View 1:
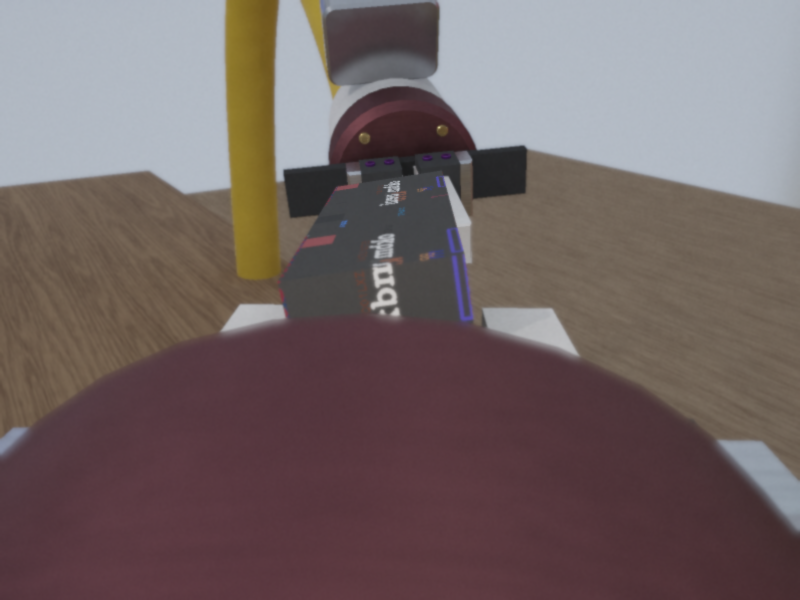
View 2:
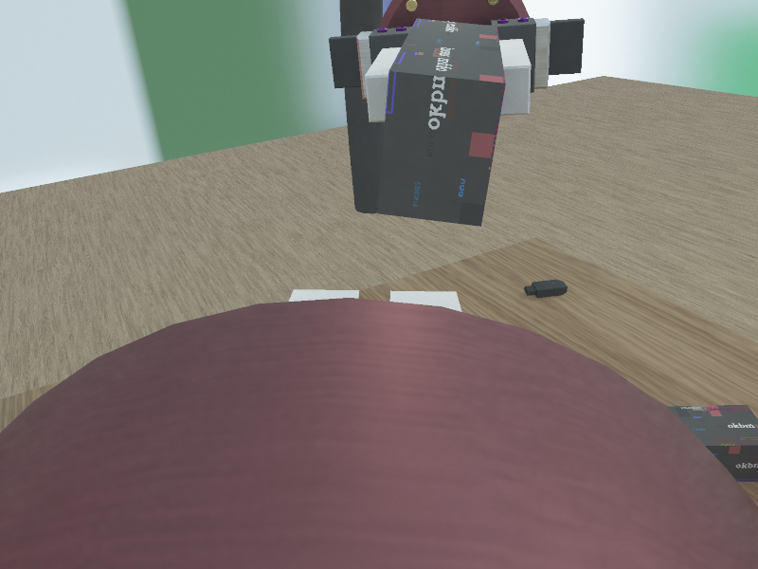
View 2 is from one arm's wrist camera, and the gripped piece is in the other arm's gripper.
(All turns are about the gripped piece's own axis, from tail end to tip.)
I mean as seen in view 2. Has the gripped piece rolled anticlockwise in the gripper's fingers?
no
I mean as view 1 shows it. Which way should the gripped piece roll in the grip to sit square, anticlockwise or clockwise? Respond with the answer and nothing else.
clockwise
